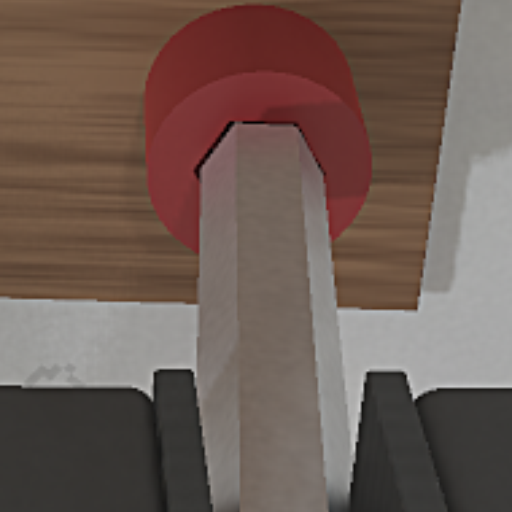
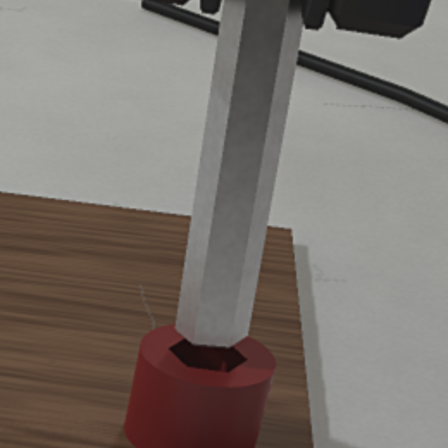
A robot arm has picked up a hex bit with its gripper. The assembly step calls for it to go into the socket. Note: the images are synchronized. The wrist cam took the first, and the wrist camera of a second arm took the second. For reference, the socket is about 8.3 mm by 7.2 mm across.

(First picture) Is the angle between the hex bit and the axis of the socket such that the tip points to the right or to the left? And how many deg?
right, 3 deg

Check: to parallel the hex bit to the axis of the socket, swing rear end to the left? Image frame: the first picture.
no
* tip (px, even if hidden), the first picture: (261, 168)
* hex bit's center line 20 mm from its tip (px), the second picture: (241, 148)
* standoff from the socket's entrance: 1.5 mm

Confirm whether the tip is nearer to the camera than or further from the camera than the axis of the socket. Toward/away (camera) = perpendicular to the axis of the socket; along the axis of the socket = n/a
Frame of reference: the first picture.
nearer

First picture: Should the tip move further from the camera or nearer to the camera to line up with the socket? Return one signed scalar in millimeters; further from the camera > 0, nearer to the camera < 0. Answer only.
1.2
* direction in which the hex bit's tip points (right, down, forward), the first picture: [0.09, -0.47, 0.88]

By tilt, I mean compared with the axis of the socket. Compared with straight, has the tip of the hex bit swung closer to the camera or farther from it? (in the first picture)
farther

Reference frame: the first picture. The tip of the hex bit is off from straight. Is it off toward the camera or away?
away
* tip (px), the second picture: (210, 336)
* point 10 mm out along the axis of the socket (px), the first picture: (271, 257)
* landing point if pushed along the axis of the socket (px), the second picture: (207, 349)

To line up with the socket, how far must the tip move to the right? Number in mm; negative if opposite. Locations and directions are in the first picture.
-0.2
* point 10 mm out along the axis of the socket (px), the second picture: (228, 266)
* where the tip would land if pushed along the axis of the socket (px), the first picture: (260, 156)
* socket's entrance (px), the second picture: (207, 354)
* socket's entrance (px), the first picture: (259, 172)
